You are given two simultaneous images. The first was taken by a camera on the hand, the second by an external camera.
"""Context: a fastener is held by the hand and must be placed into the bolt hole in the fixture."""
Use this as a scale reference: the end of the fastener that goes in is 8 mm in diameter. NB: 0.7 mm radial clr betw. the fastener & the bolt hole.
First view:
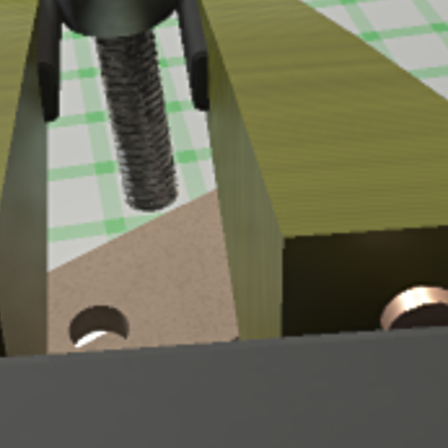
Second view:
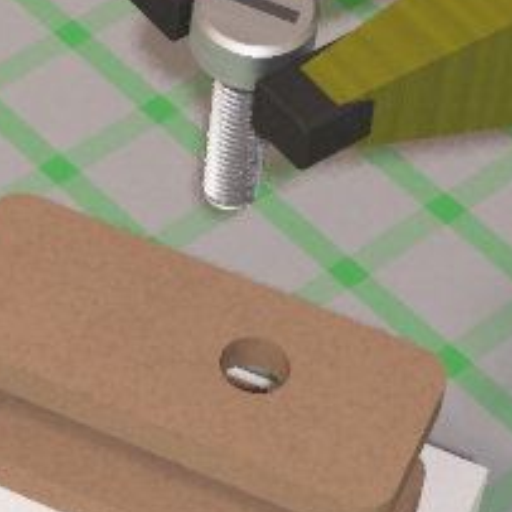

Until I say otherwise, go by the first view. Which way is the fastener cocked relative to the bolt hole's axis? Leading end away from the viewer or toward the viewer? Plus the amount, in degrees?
Toward, 4 degrees

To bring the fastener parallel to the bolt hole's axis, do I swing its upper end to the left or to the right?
Right

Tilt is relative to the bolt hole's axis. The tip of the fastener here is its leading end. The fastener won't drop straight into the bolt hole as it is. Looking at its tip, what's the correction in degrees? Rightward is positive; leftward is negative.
-5°

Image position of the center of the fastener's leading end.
(151, 195)

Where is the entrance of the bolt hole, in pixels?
(99, 328)

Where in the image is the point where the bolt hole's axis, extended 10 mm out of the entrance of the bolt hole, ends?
(94, 283)

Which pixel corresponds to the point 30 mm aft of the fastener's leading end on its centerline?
(120, 10)

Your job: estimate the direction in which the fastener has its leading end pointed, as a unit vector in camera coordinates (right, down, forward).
[0.15, 0.87, 0.47]

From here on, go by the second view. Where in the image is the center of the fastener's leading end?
(229, 187)

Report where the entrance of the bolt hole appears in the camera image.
(255, 365)

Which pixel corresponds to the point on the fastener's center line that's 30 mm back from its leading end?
(251, 43)

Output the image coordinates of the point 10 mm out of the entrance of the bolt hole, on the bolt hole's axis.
(262, 317)

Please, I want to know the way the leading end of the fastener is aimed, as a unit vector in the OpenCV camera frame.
[0.01, 0.67, 0.74]

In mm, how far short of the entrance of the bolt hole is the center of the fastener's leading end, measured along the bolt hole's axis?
26.6 mm

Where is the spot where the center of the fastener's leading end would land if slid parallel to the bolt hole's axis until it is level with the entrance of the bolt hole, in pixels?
(210, 318)

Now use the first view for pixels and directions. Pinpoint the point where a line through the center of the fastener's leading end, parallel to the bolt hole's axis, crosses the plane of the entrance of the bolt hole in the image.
(159, 323)
